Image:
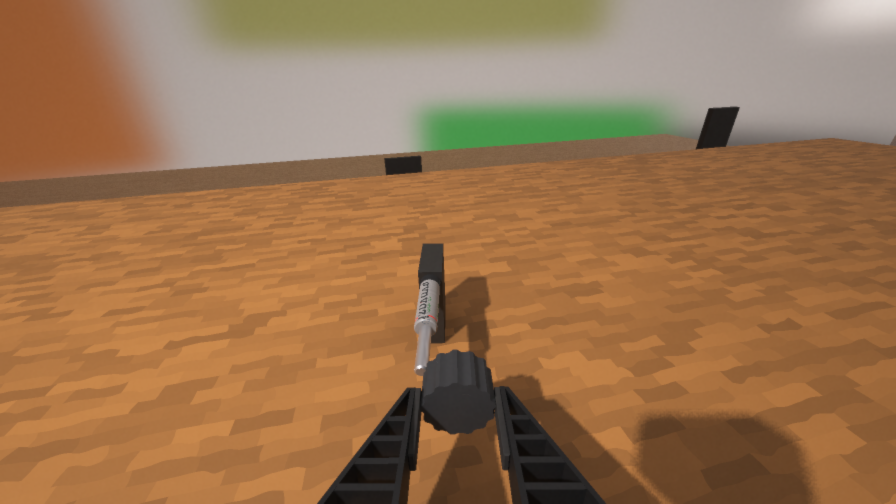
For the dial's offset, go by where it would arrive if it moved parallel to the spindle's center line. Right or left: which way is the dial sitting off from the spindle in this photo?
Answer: right
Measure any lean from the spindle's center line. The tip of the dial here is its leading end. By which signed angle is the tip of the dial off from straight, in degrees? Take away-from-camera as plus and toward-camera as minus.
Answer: +2°
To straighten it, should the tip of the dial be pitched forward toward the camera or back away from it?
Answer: The tip should be pitched forward toward the camera.
